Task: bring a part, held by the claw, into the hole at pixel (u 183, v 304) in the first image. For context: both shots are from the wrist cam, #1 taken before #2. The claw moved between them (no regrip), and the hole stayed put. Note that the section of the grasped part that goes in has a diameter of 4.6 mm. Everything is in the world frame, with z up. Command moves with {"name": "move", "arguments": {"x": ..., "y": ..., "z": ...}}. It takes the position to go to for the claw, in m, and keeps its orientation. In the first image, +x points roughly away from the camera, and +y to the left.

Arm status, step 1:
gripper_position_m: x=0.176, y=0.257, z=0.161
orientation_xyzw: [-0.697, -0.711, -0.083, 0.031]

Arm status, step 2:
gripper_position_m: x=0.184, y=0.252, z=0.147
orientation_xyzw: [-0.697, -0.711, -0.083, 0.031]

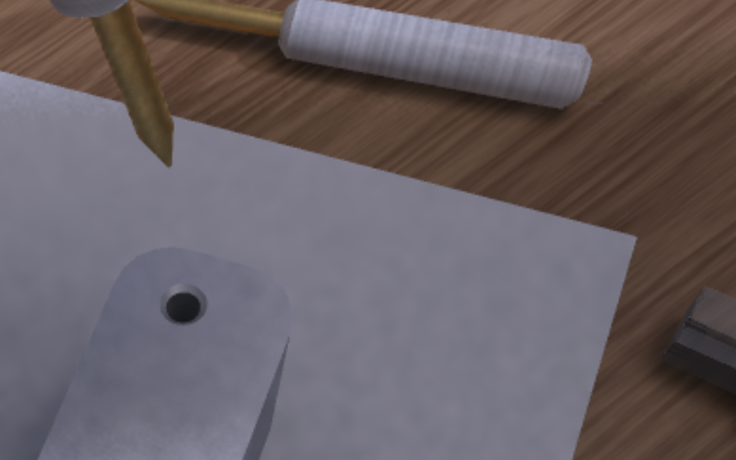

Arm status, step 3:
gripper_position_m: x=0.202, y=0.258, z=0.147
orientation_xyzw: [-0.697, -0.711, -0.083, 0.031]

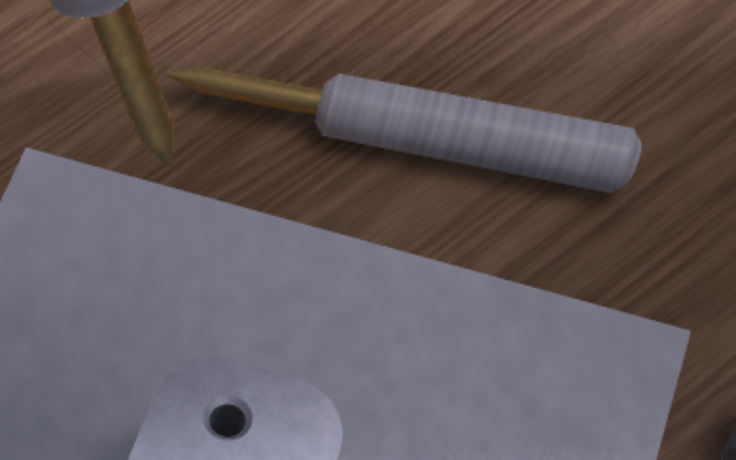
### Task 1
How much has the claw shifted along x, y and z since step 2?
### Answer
x=0.018, y=0.006, z=0.000
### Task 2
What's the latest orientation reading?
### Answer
[-0.697, -0.711, -0.083, 0.031]
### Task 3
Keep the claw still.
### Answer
{"name": "move", "arguments": {"x": 0.202, "y": 0.258, "z": 0.147}}
